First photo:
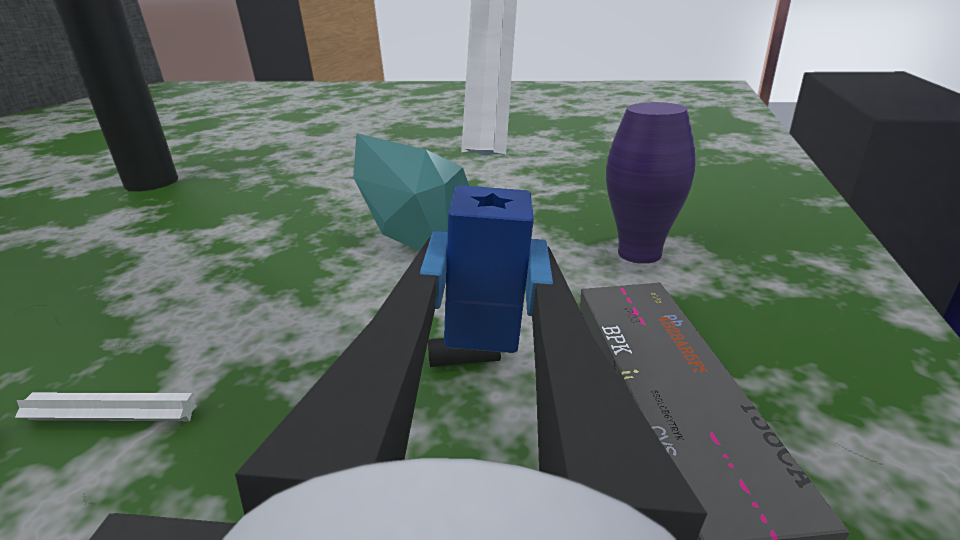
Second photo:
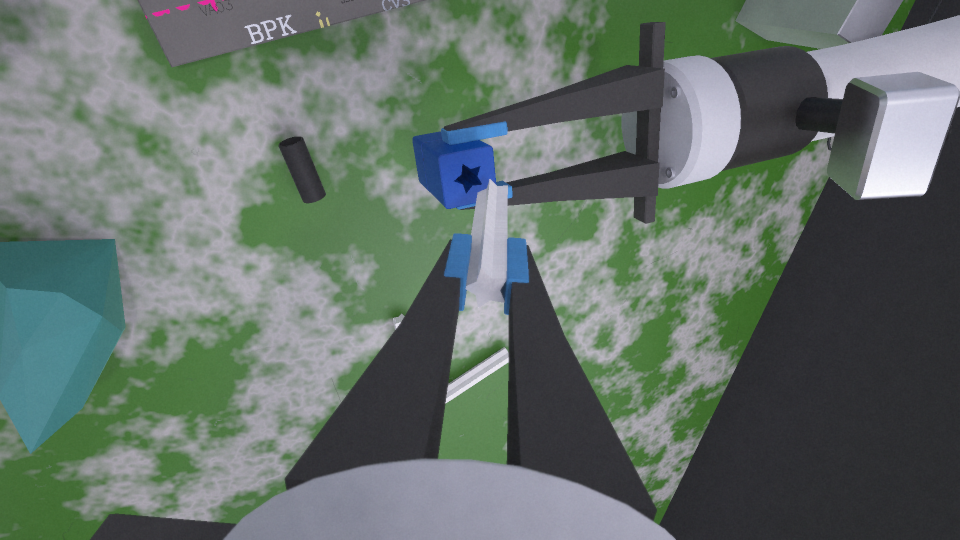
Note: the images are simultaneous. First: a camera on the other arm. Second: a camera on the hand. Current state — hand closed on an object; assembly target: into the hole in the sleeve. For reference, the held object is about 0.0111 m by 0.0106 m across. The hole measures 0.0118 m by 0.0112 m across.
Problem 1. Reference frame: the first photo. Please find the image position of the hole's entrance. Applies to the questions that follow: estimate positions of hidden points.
(492, 200)
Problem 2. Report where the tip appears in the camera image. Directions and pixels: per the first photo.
(482, 152)
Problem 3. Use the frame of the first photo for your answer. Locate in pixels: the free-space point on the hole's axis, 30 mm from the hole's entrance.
(501, 79)
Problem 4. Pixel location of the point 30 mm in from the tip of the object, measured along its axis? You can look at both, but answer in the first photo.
(490, 23)
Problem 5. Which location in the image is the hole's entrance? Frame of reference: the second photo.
(469, 177)
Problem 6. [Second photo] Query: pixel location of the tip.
(493, 193)
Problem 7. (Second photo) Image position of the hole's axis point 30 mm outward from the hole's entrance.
(499, 200)
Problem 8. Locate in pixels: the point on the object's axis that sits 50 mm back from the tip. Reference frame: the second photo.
(489, 254)
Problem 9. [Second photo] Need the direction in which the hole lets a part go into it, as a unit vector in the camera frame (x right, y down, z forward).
[-0.35, -0.40, 0.85]
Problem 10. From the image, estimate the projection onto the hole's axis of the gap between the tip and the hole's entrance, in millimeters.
13.8 mm
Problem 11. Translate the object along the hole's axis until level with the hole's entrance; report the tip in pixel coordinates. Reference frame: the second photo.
(480, 184)
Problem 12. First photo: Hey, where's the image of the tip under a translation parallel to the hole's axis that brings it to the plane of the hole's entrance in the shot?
(478, 205)
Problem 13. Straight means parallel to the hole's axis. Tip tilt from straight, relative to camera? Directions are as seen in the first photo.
23° toward the camera.
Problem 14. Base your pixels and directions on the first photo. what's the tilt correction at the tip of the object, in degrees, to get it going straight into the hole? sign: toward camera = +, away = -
-23°
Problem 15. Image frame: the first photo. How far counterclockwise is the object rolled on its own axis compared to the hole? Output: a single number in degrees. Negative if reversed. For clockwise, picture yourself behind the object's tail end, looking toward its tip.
-9
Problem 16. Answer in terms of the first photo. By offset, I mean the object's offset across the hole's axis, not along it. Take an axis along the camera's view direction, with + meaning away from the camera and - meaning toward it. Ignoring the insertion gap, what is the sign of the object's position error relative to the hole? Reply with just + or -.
-
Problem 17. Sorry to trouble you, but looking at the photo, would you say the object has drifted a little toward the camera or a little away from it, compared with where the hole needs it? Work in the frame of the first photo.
toward
